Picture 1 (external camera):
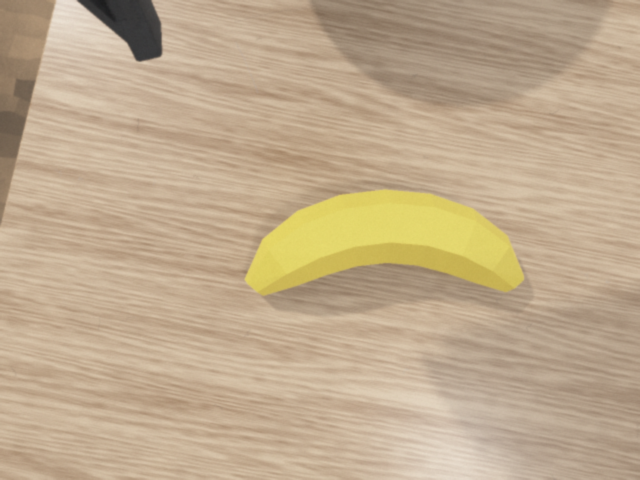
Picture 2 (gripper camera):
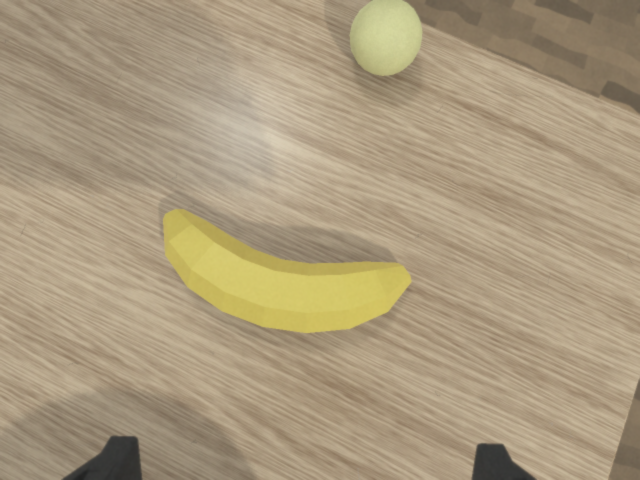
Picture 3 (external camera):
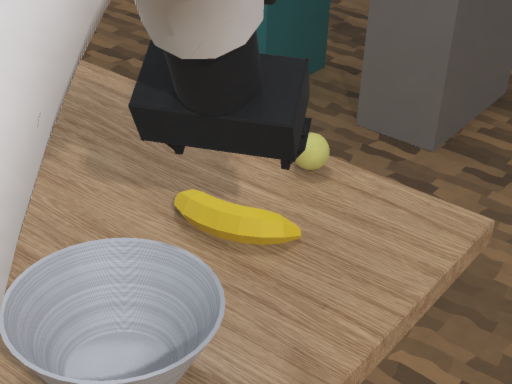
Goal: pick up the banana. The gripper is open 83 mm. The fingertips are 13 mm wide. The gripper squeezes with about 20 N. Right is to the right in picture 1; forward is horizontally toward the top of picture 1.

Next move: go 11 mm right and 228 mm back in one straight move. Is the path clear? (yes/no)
yes
